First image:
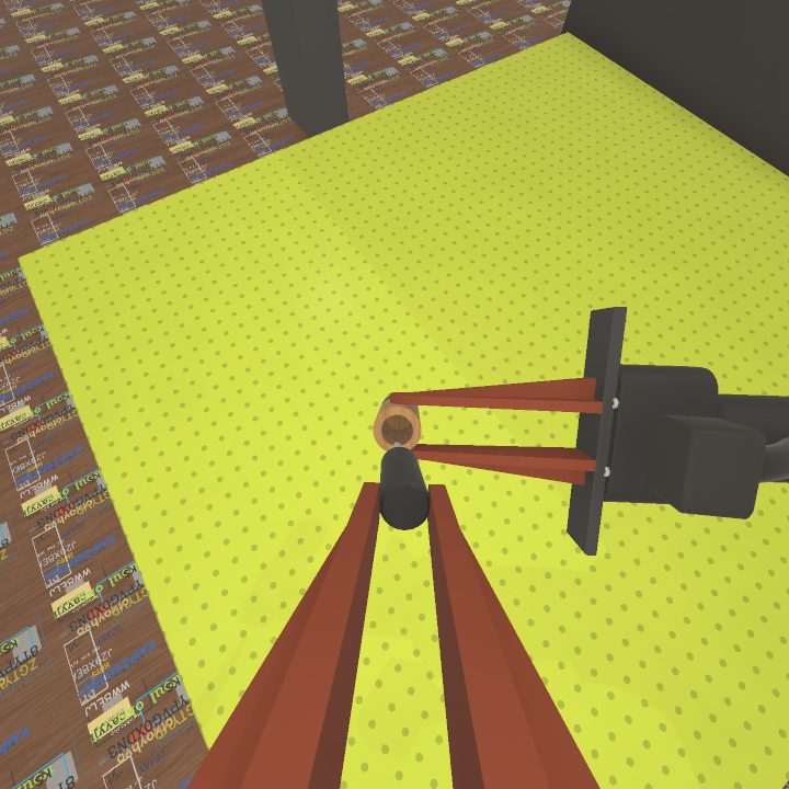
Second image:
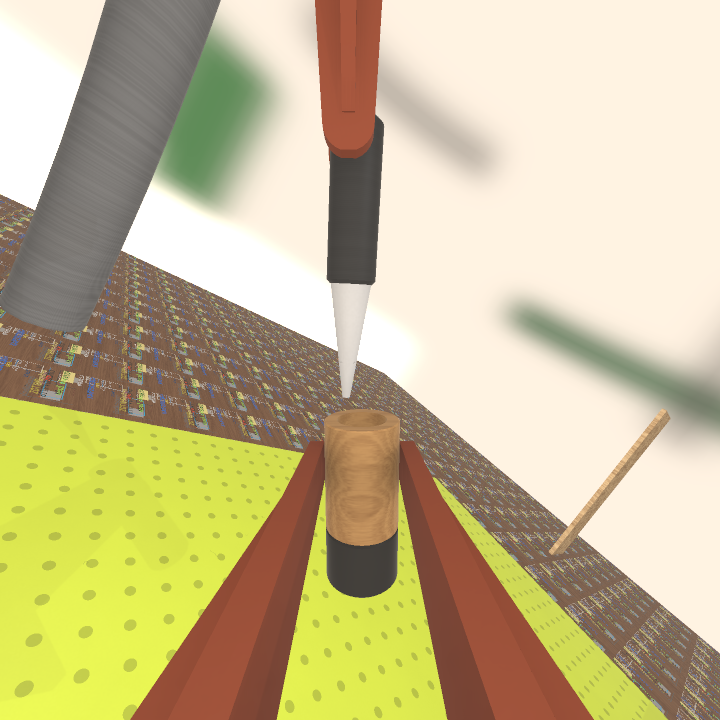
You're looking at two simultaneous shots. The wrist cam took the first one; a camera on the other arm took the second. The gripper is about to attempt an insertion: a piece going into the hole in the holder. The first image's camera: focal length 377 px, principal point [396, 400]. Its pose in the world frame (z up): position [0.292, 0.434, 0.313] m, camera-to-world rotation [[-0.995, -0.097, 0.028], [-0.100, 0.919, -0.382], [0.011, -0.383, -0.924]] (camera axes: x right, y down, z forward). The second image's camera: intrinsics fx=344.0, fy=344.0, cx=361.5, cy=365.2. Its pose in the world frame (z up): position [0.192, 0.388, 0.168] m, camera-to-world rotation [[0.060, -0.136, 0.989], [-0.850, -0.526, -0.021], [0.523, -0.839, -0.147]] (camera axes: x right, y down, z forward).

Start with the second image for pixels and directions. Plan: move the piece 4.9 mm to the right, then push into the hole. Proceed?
Not yet. Swing the piece's rear end 3° to the left and 4° away from the viewer, pivoting on its tip. Then make that move, and slide it straight in.
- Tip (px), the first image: [396, 444]
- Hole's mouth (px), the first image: [397, 430]
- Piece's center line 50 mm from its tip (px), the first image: [401, 477]
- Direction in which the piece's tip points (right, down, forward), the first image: [-0.03, -0.11, 0.99]
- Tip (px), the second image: [346, 396]
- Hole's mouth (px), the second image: [362, 419]
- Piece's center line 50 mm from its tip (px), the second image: [353, 224]
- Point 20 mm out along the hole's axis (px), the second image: [362, 355]
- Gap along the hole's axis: 7.2 mm
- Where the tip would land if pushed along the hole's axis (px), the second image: [346, 419]
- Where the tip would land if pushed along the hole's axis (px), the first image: [397, 440]

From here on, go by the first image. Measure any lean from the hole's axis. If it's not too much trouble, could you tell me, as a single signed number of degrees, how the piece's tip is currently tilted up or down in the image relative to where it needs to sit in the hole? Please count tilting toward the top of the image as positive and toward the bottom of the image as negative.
-3°

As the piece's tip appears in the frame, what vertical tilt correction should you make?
Tip tilted up
